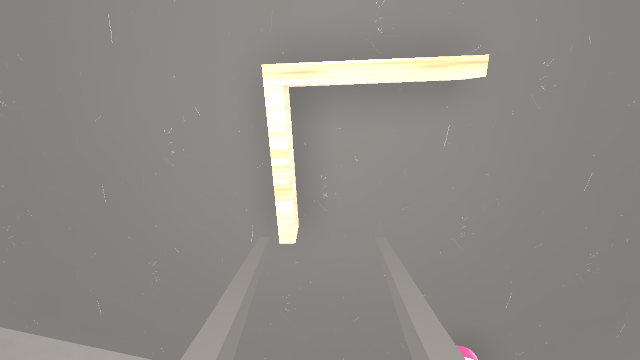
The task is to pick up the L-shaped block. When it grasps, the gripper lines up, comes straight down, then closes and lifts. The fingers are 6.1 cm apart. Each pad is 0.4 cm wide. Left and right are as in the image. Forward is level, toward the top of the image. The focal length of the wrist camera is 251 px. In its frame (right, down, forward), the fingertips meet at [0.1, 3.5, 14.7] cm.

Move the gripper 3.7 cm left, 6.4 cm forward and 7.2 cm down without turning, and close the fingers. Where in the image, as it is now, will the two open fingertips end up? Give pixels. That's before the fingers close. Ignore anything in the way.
[235, 118] and [314, 118]

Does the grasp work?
Yes
